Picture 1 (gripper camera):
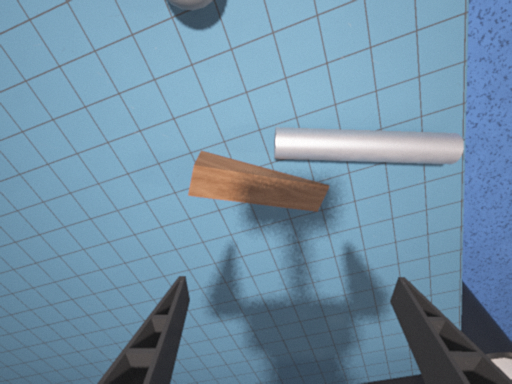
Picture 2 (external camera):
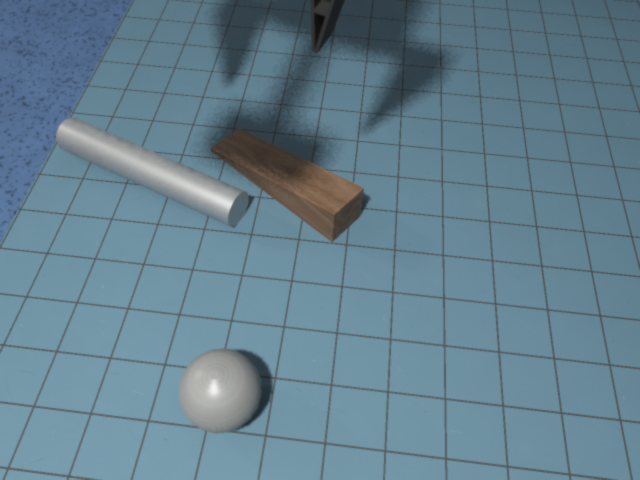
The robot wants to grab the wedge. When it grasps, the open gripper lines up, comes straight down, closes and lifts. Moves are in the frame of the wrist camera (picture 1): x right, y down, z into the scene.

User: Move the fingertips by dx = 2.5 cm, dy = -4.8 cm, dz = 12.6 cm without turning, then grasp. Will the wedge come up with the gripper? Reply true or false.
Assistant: false
